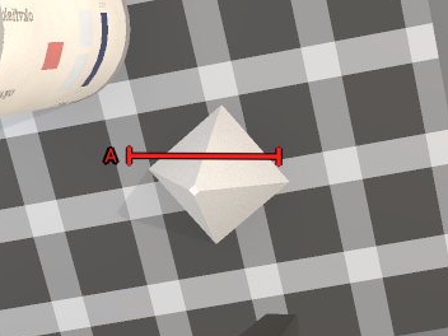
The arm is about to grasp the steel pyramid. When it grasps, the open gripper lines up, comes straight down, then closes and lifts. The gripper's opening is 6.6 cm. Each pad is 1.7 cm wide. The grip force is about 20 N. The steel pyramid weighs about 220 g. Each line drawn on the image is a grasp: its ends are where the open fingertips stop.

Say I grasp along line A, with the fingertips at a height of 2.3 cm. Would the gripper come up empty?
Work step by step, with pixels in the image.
Open fingertips: (129, 155) and (278, 156)
Way in: clear.
The fingers overlap it by 1.0 cm from their tips.
They meet a corner or a slope.
That's too steep for friction to hold.
Answer: Yes
